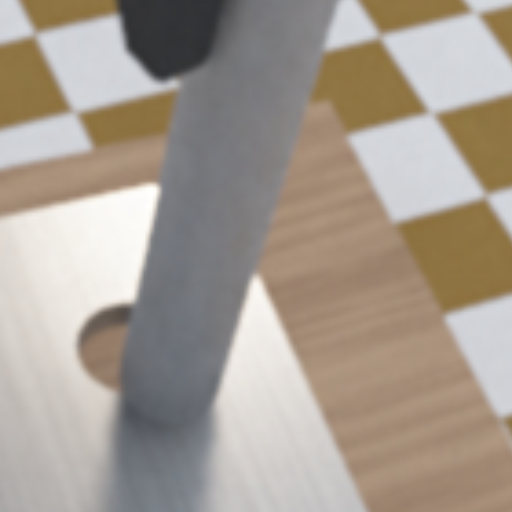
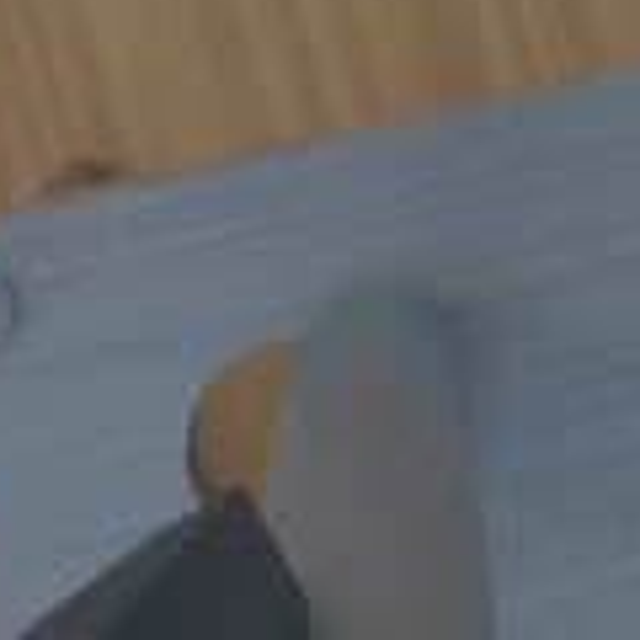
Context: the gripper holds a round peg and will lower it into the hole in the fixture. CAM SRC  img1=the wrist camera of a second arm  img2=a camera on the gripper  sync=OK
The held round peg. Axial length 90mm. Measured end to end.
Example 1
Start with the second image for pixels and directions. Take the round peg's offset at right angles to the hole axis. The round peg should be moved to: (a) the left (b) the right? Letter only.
a

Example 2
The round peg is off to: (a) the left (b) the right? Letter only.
b

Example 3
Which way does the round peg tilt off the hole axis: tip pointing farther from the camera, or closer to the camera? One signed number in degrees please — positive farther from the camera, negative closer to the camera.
3.1

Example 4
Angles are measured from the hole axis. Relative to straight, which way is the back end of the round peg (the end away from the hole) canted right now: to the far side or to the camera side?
Camera side

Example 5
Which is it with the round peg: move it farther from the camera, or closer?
Move it farther from the camera, 5.6 mm.

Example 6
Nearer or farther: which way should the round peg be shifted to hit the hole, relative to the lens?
Farther

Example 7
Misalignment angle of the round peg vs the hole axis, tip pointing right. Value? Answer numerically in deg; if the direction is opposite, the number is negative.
-3.0

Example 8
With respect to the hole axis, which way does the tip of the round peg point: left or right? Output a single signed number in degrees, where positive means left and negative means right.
3.0
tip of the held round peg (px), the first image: (169, 378)
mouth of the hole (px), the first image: (131, 347)
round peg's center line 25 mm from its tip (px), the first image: (198, 265)
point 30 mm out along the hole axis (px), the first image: (150, 195)
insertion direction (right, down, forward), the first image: [-0.06, 0.64, 0.77]
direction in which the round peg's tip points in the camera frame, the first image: [-0.11, 0.59, 0.80]
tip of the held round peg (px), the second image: (376, 391)
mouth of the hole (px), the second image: (289, 444)
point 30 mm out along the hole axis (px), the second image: (235, 597)
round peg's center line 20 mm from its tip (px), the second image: (374, 467)
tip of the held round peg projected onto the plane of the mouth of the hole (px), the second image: (378, 383)
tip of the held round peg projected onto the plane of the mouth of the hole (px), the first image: (168, 385)

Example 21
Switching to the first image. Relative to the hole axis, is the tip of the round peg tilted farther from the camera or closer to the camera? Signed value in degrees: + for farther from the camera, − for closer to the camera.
3.3

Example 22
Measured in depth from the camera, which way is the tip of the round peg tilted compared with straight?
Away from the camera

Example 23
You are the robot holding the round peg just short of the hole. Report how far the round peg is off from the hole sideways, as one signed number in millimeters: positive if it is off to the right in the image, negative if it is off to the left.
+5.2 mm
